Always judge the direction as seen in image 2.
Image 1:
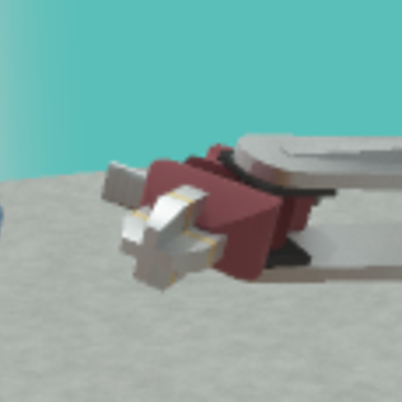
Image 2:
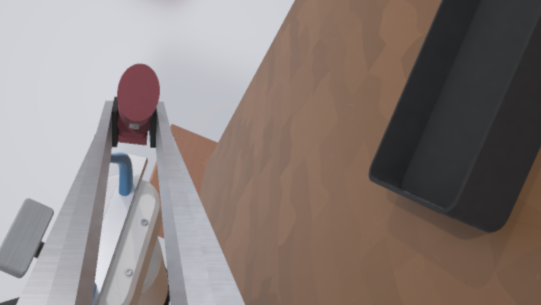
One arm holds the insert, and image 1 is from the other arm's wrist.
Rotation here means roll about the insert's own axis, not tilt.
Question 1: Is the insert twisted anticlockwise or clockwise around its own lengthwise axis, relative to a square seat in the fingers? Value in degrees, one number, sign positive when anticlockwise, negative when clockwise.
-5
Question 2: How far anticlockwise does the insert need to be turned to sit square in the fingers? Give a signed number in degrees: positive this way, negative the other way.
5
